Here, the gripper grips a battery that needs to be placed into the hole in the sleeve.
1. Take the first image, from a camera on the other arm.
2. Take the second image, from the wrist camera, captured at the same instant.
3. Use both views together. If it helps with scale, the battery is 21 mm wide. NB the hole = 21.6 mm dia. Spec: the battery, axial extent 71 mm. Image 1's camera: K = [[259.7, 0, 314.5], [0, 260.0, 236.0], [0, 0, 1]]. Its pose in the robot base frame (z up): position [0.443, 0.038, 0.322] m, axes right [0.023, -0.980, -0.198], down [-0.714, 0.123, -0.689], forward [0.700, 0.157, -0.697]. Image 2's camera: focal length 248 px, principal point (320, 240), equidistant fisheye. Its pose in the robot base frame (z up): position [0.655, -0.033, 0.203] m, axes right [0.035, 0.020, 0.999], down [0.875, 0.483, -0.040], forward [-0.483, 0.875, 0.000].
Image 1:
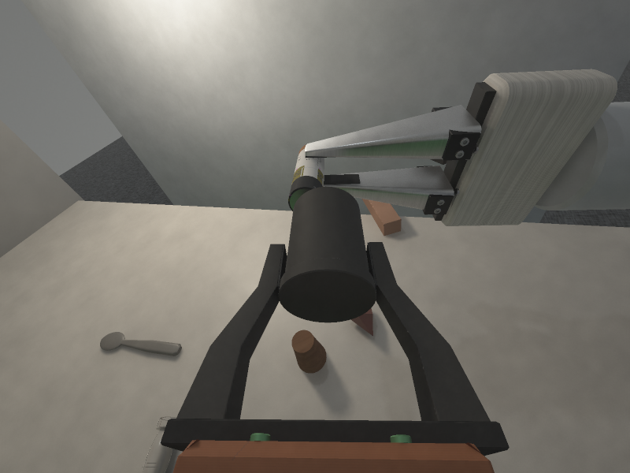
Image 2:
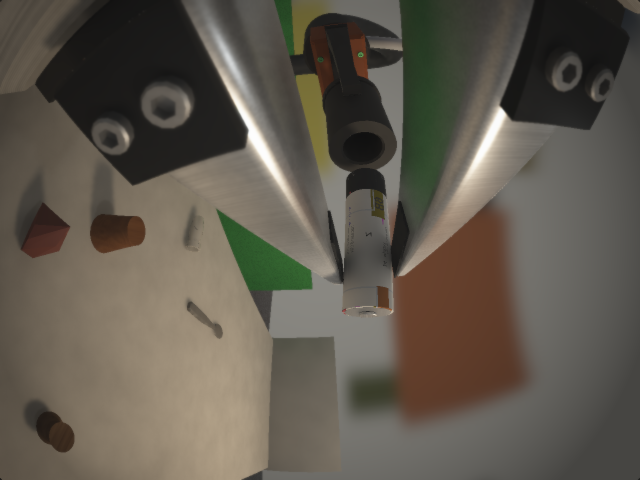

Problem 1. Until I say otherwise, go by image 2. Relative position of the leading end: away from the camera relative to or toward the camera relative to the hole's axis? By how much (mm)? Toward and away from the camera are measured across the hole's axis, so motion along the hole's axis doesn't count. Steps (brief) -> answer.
Image 2: leading end at (365, 181), hole at (363, 149)
Image 1: leading end at (305, 202), hole at (326, 214)
Let g be the gap along the axis, d the offset away from image 2's camera, and s the offset to the right in image 2
s ≈ -2.3 mm
In image 2 it looks 17.2 mm out along the axis: 0.66 g + 0.75 d + 0.01 s = 17.2
In image 1 it looks -12.3 mm across the axis (right is positive): -1.0 d + 0.1 s = -12.3
Solving: g = 12.4 mm, d = 12.1 mm
So: 12.1 mm away
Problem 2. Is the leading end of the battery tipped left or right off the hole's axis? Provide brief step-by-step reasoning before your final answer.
Leading end at (365, 181)
50 mm back along its center line: (367, 267)
If it were straight, that would be at (379, 267)
The difference has a component of 11.2 px left
At about 2.29 px/mm, that's 11.2 / 2.29 = 4.9 mm
Its rear end leans asin(4.9 / 50) = 6° that way, so its leading end points right
So: Right
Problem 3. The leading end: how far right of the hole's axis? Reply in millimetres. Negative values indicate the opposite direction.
-2.3
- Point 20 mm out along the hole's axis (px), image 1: (326, 193)
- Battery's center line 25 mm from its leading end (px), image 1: (308, 182)
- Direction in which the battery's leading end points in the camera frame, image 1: [-0.04, 0.63, -0.77]
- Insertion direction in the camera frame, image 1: [-0.02, 0.71, -0.70]
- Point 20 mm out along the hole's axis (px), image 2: (368, 175)
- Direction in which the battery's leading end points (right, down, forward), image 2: [0.07, -0.87, 0.48]
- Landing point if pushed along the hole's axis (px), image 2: (362, 165)
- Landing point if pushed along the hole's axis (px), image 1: (304, 216)
